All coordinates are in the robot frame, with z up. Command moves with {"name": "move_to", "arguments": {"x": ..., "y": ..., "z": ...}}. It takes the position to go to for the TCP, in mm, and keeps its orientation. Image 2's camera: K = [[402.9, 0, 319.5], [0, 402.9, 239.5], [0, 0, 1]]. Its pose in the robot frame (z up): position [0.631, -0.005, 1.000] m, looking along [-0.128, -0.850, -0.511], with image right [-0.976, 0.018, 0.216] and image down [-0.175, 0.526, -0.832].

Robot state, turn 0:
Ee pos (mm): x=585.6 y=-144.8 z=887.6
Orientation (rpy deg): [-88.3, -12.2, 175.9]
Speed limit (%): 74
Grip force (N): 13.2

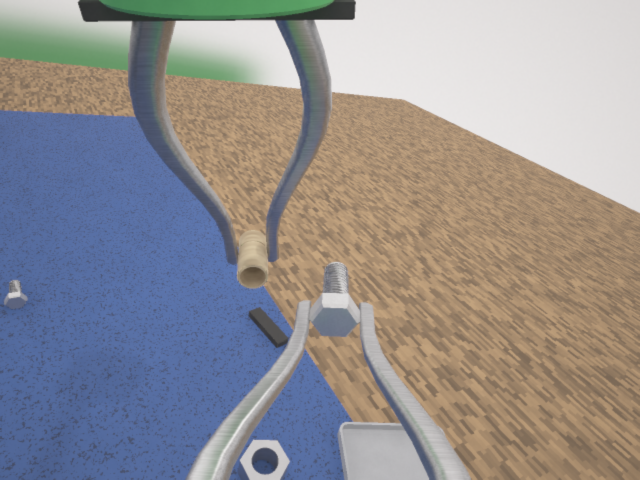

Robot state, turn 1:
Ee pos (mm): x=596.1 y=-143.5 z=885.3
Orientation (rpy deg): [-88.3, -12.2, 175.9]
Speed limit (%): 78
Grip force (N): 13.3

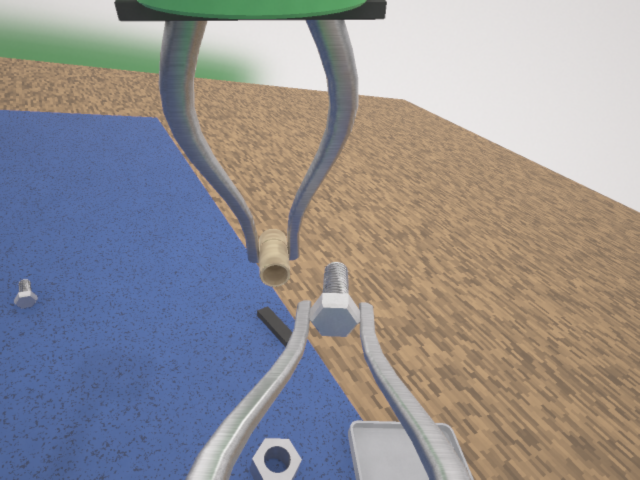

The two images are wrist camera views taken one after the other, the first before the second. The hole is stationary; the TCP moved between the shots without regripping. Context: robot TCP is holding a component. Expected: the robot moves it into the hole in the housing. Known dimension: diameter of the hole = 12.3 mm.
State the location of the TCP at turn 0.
x=585.6 y=-144.8 z=887.6

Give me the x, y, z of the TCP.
x=596.1 y=-143.5 z=885.3
